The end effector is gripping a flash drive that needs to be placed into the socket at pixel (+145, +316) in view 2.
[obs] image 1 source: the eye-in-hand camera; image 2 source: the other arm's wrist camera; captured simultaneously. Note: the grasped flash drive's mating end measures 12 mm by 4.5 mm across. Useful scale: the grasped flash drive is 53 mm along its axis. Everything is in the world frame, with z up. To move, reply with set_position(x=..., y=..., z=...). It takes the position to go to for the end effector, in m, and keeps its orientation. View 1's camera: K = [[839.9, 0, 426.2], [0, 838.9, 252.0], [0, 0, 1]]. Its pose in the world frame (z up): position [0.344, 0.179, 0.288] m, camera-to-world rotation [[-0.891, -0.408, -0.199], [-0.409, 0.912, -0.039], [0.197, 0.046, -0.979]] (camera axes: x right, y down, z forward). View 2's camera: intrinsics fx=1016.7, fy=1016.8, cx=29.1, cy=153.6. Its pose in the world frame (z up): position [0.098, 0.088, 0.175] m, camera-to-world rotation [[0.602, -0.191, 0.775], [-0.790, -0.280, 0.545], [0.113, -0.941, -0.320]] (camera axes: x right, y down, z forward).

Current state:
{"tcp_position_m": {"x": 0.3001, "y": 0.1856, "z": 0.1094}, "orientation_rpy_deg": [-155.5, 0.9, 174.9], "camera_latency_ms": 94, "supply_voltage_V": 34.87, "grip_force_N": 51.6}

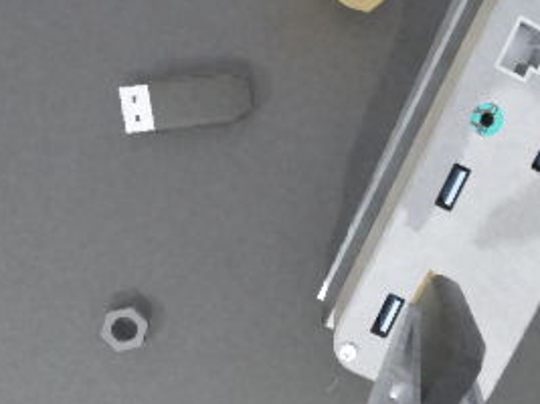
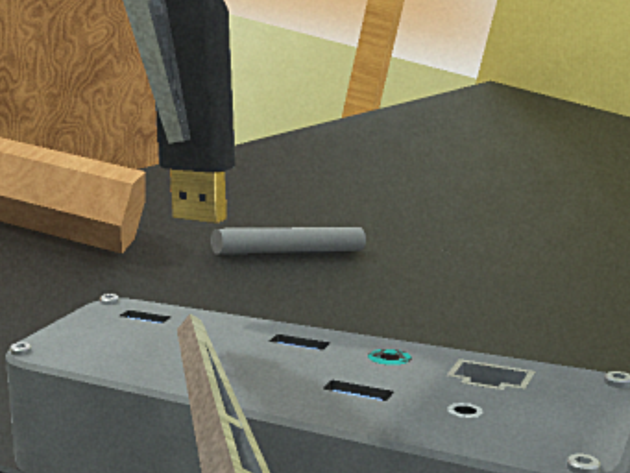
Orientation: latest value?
[-155.5, 0.9, 174.9]
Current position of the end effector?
{"x": 0.3001, "y": 0.1856, "z": 0.1094}
